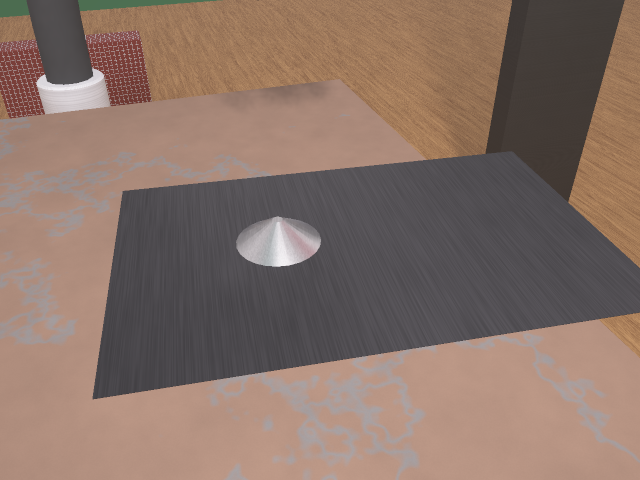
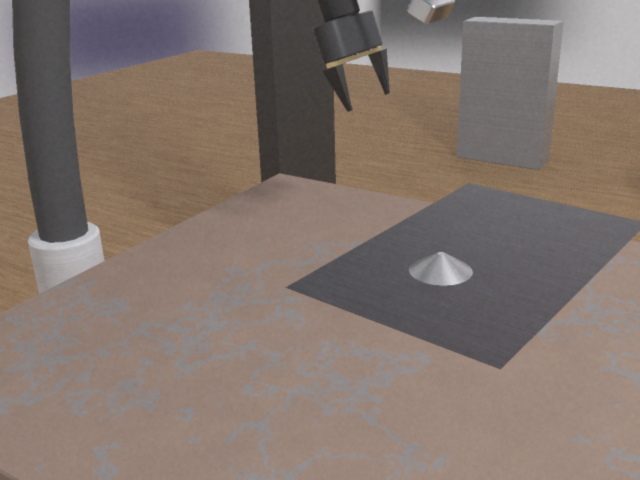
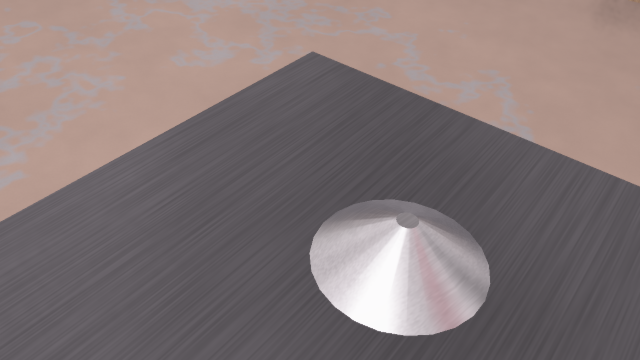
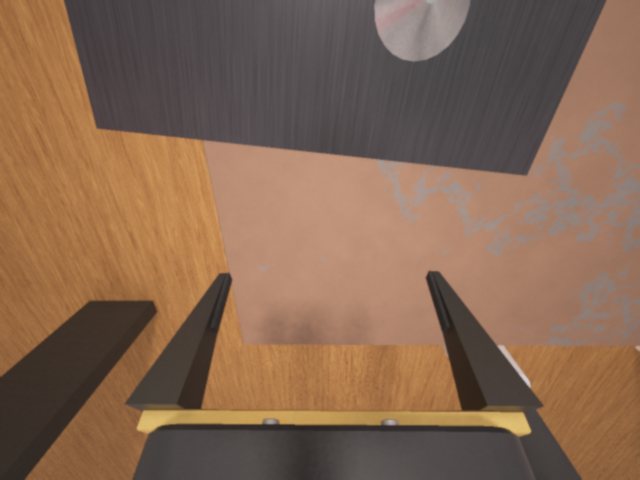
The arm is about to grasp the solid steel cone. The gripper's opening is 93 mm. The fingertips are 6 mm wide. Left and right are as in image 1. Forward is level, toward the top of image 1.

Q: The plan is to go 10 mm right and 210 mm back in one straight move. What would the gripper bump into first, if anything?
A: Nothing
